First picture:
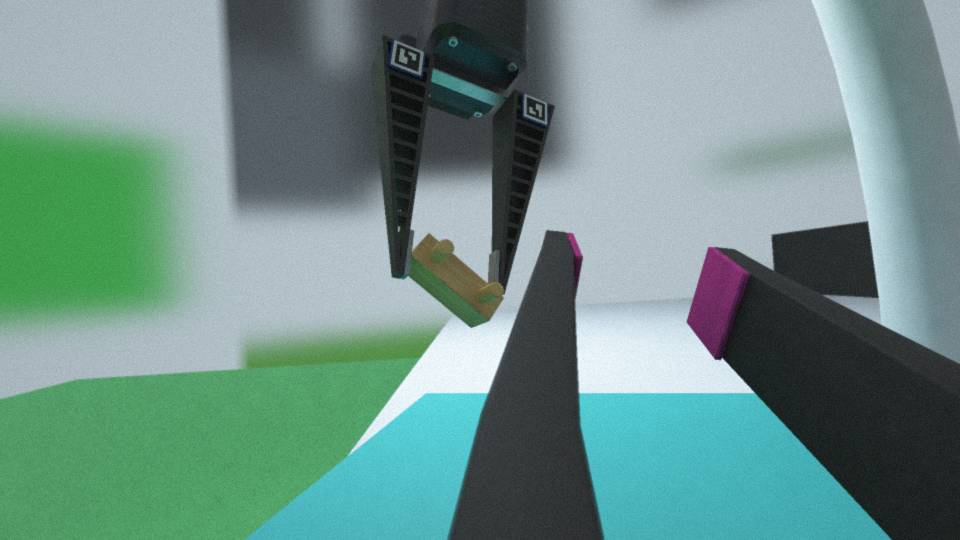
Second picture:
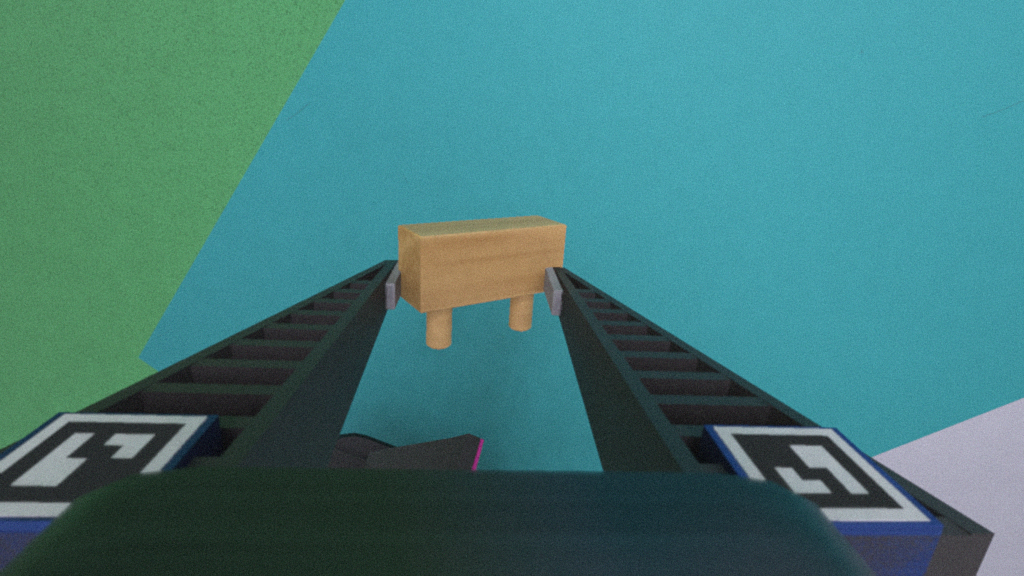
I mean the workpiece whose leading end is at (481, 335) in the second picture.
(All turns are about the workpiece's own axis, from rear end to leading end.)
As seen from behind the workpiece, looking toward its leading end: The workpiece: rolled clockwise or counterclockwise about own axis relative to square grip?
Counterclockwise
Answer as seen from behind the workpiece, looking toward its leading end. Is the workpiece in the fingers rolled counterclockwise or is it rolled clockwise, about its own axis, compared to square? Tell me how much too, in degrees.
31° counterclockwise
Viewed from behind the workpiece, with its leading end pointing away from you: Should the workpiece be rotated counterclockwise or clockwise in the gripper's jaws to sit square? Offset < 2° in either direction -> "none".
Clockwise
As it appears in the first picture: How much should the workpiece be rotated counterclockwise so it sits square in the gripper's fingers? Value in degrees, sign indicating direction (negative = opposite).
31
